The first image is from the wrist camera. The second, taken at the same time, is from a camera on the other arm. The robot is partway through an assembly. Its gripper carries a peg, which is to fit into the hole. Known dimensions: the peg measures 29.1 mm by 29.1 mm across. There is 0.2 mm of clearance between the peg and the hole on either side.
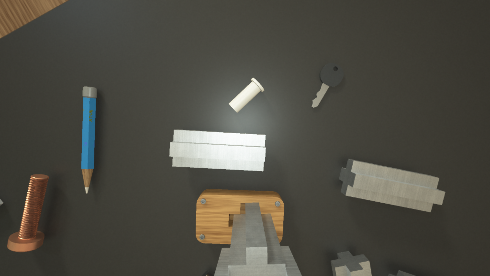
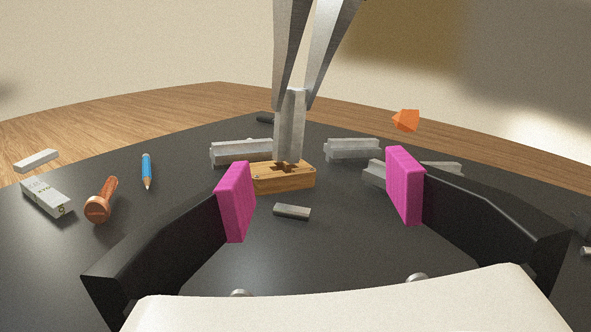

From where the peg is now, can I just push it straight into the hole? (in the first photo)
Not yet. Roll the peg 4 degrees clockwise, as seen from its rear end. Shift the peg 4.7 mm left and 2.9 mm away from the camera. Then guide it straight in.
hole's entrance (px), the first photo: (246, 220)
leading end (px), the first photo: (252, 220)
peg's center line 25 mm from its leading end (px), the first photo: (253, 234)
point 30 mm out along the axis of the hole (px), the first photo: (247, 237)
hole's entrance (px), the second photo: (284, 167)
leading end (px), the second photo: (286, 158)
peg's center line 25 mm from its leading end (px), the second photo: (288, 135)
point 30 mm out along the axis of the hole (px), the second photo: (286, 139)
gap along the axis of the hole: 7.7 mm
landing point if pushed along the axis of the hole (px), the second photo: (286, 165)
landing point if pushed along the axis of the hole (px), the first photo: (252, 217)

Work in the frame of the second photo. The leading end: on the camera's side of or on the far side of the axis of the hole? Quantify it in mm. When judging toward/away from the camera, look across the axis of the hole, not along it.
5.0 mm to the far side

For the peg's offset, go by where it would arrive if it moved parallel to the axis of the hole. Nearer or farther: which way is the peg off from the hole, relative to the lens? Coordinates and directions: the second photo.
Farther
